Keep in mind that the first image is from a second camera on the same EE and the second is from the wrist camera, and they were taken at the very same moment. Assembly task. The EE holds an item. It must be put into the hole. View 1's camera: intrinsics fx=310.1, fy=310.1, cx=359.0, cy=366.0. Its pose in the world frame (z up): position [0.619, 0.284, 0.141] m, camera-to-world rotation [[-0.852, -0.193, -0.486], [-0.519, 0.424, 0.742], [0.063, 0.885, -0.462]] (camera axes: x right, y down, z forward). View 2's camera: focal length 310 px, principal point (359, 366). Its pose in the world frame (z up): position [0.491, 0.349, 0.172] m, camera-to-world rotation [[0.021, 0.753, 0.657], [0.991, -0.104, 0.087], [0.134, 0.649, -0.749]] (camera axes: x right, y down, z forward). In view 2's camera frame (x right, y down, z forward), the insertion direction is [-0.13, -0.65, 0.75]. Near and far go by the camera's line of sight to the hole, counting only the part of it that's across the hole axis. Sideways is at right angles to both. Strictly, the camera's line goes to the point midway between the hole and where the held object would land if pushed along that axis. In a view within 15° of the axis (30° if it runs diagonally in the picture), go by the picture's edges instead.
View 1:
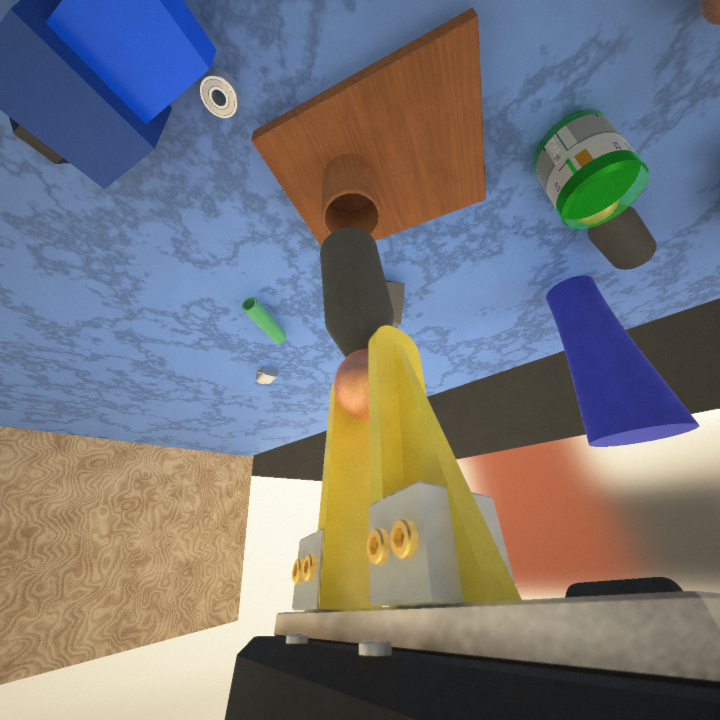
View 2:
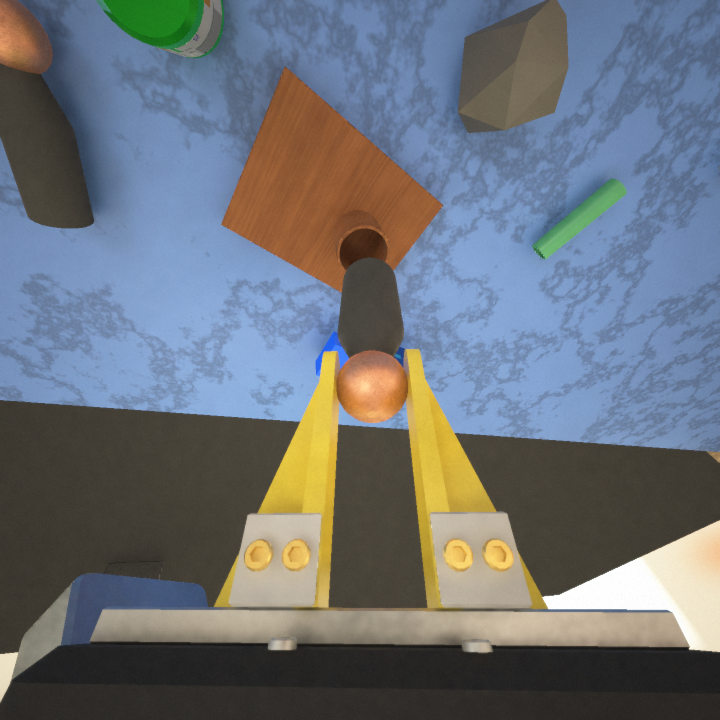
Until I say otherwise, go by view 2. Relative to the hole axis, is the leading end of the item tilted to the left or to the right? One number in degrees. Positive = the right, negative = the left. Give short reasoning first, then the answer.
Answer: Leading end at (369, 283)
50 mm back along its center line: (371, 344)
If it were straight, that would be at (389, 340)
The difference has a component of 18.8 px to the left
At about 2.57 px/mm, that's 18.8 / 2.57 = 7.3 mm
Its back end leans asin(7.3 / 50) = 8° that way, so its leading end points to the right
So: 8

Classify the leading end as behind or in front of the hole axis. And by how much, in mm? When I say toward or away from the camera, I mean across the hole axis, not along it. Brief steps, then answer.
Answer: View 2: leading end at (369, 283), hole at (363, 253)
View 1: leading end at (348, 253), hole at (351, 218)
Let g be the gap along the axis, d the offset away from view 2's camera, and s the offset to the right in view 2
s ≈ -2.4 mm
In view 2 it looks 14.1 mm out along the axis: 0.38 g + 0.92 d + 0.02 s = 14.1
In view 1 it looks 14.7 mm out along the axis: 0.6 g - 0.21 d + 0.77 s = 14.7
Solving: g = 28.8 mm, d = 3.5 mm
So: 3.5 mm behind
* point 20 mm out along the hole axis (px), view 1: (353, 245)
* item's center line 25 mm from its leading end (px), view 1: (354, 289)
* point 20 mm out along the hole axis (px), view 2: (369, 268)
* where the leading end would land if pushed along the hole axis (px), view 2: (361, 260)
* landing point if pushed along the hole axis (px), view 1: (346, 213)

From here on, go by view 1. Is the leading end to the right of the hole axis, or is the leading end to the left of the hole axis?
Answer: left

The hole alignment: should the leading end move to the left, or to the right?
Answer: right
